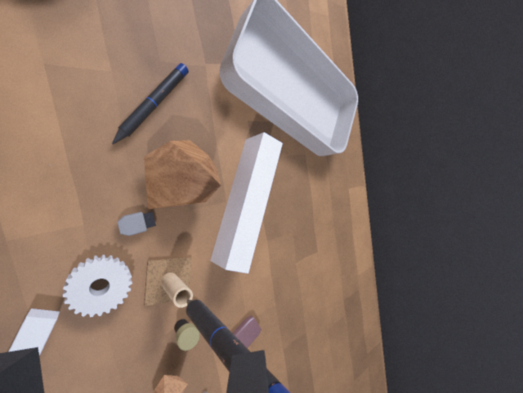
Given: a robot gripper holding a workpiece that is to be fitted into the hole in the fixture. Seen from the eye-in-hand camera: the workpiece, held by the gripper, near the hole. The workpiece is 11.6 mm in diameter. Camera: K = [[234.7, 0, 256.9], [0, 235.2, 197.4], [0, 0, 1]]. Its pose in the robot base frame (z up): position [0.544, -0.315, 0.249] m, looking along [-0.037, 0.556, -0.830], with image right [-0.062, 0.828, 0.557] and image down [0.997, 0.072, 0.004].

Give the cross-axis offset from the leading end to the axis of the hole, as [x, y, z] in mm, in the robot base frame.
[11.8, 8.1, 0.0]
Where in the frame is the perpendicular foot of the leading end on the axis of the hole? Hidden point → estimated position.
[197, 315]
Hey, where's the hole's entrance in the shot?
[183, 297]
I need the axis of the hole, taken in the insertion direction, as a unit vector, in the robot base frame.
[0.00, 0.00, -1.00]
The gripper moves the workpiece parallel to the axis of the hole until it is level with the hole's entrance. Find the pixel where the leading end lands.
[174, 284]
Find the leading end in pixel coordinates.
[187, 300]
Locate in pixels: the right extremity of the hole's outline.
[190, 295]
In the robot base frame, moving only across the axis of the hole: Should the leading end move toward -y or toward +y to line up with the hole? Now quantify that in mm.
+y, 8 mm
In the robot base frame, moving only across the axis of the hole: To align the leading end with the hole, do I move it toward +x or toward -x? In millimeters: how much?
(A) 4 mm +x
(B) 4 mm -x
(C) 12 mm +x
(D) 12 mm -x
C
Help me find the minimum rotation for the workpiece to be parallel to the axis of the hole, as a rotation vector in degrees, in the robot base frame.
[0, 0, 0]
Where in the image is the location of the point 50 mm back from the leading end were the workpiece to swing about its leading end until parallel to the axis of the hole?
[217, 335]
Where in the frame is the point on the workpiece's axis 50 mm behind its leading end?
[217, 335]
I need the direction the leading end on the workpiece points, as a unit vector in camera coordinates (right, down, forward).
[-0.56, 0.00, 0.83]
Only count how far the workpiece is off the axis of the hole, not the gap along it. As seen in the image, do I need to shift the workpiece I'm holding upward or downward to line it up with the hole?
downward
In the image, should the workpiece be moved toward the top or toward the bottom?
Bottom
